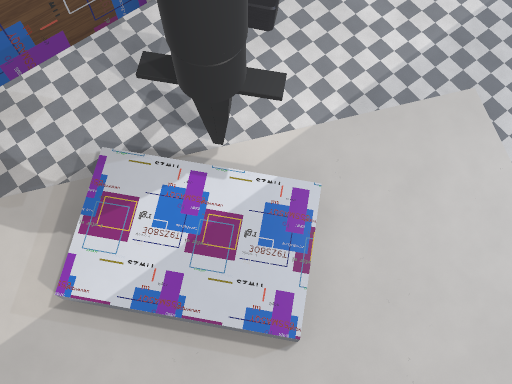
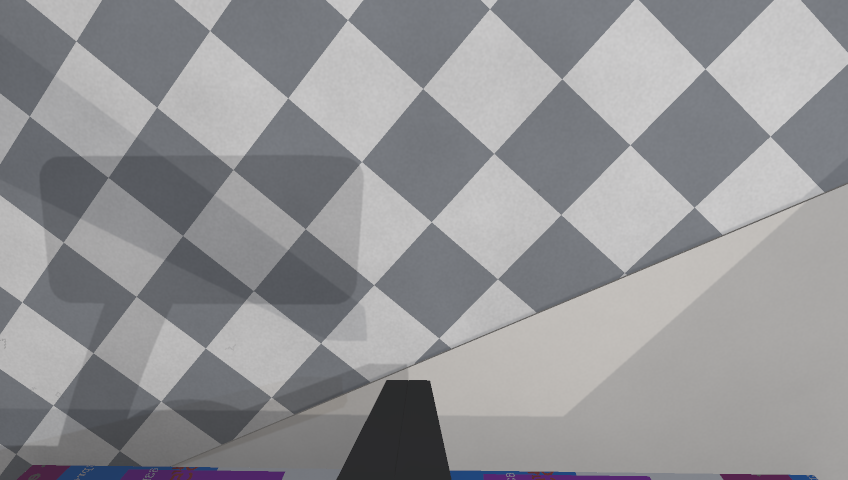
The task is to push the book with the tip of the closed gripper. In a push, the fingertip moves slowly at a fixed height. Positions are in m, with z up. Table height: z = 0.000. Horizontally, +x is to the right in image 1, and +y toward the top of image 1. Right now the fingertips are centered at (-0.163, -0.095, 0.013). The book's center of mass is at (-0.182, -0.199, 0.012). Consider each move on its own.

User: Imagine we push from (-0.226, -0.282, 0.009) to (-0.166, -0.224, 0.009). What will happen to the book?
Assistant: It slides, and turns counterclockwise by about 15° (seen from above).

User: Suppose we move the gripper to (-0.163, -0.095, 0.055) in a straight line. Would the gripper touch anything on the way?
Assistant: No

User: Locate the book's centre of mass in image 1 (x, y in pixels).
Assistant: (195, 240)
